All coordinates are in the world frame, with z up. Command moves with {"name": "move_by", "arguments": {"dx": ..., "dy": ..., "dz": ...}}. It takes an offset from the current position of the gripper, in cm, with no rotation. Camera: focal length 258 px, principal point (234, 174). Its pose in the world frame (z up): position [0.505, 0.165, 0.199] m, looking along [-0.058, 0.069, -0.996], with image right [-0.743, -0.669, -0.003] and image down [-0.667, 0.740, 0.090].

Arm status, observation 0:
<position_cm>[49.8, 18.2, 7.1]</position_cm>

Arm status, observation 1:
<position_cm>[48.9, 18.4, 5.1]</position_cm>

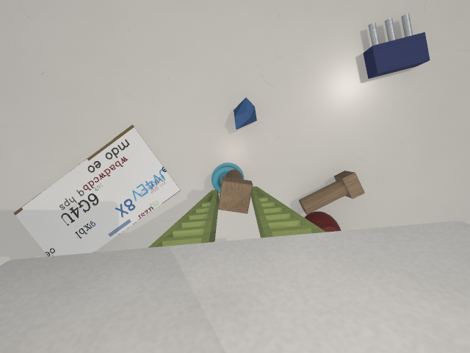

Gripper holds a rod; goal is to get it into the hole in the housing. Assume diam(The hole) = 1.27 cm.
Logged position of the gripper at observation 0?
[49.8, 18.2, 7.1]

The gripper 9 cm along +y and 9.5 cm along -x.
{"name": "move_by", "arguments": {"dx": -9.5, "dy": 9.0, "dz": 0.0}}
